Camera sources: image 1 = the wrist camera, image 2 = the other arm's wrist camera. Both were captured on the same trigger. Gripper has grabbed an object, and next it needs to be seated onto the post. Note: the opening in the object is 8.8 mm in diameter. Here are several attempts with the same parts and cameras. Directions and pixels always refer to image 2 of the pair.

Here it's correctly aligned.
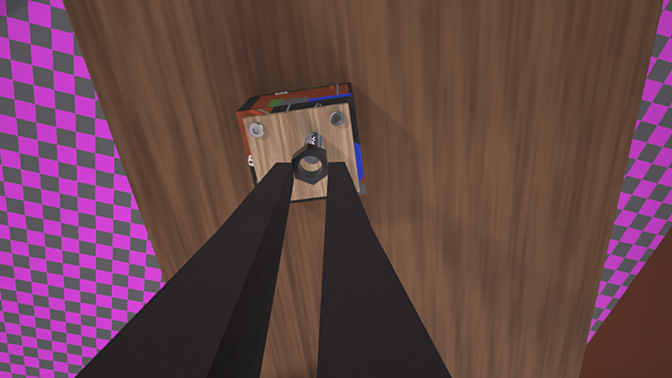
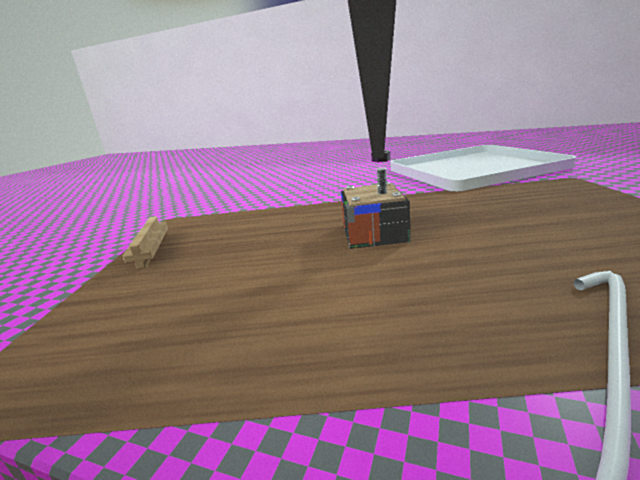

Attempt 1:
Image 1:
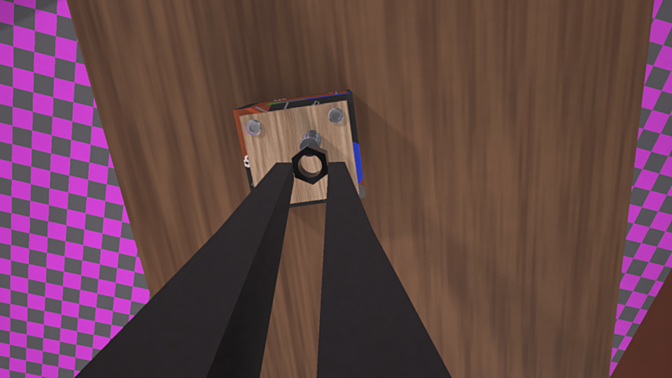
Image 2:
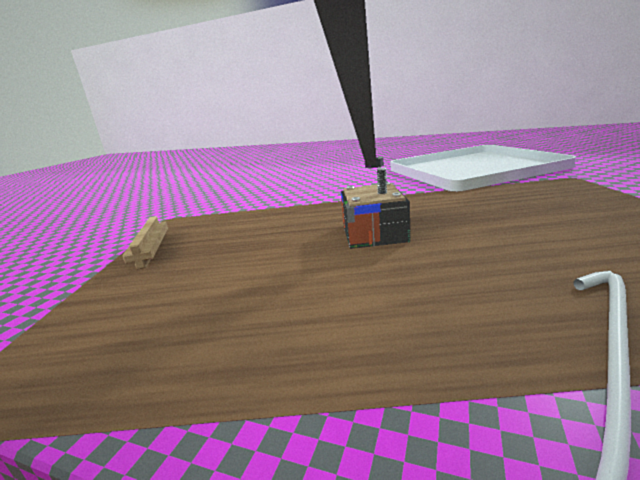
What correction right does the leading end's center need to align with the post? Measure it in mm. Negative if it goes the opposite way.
5
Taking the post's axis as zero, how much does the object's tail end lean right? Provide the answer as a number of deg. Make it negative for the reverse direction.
0
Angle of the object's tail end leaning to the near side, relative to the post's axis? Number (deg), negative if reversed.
-4
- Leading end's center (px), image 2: [374, 167]
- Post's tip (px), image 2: [381, 168]
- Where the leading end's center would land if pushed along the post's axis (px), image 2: [374, 169]
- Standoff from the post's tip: 2 mm

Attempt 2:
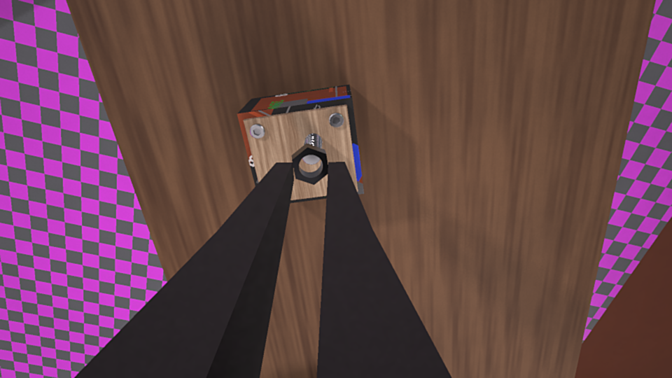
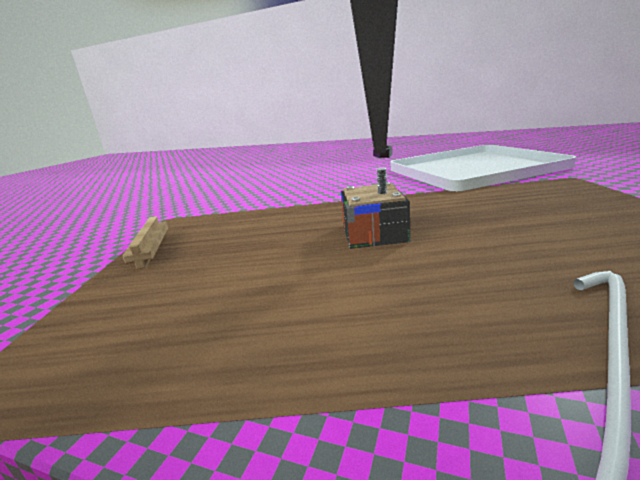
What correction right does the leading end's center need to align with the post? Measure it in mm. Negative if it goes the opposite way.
-1
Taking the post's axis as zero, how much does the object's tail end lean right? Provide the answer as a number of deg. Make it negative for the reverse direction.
5
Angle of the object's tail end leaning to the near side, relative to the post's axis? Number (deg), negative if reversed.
6
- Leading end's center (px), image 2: [382, 155]
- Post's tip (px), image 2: [381, 168]
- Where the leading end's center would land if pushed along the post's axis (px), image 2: [383, 168]
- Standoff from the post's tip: 9 mm

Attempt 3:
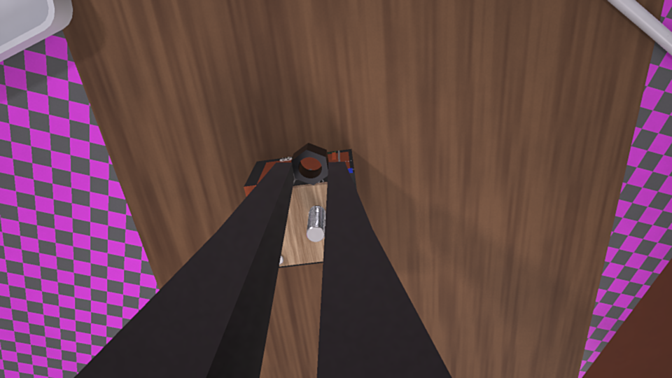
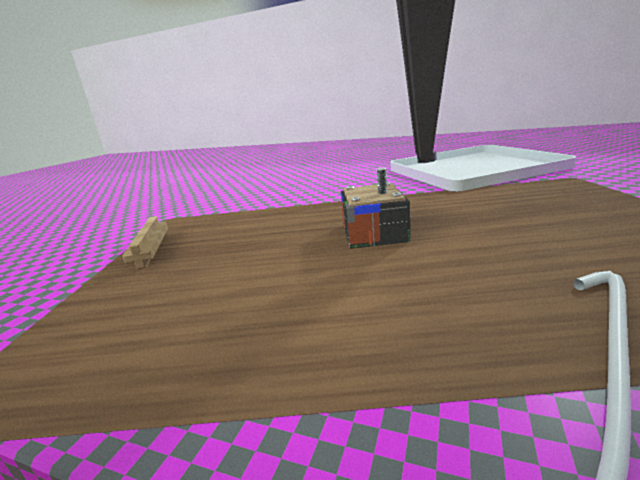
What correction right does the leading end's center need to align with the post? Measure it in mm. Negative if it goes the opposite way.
-34
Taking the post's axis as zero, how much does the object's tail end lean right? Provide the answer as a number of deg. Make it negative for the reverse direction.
-5
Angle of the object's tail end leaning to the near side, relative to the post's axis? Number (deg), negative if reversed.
-2
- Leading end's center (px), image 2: [427, 161]
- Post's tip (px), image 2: [381, 168]
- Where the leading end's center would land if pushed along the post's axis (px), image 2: [427, 164]
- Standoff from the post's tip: 2 mm

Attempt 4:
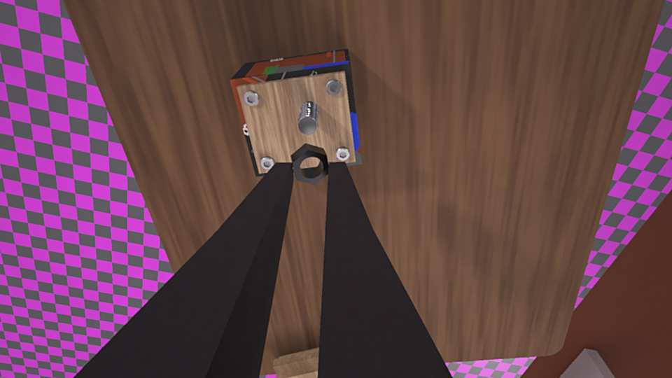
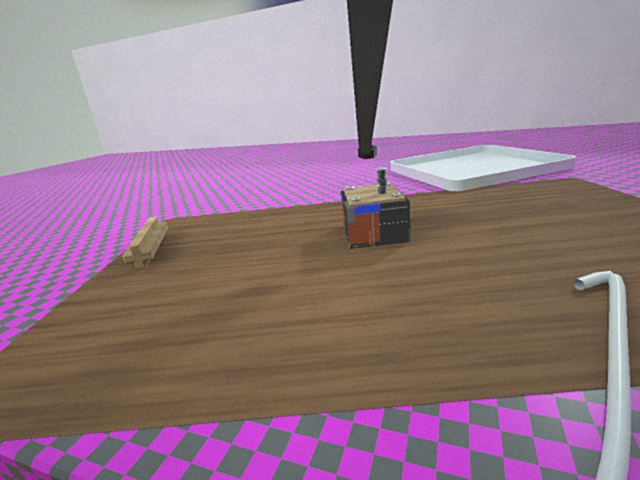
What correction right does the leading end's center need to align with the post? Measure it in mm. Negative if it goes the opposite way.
10
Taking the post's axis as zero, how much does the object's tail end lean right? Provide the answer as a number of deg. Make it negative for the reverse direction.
1
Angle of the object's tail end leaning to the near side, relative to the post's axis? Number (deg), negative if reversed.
12
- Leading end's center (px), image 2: [367, 156]
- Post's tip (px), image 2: [381, 168]
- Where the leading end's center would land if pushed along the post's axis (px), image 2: [368, 169]
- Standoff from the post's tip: 10 mm
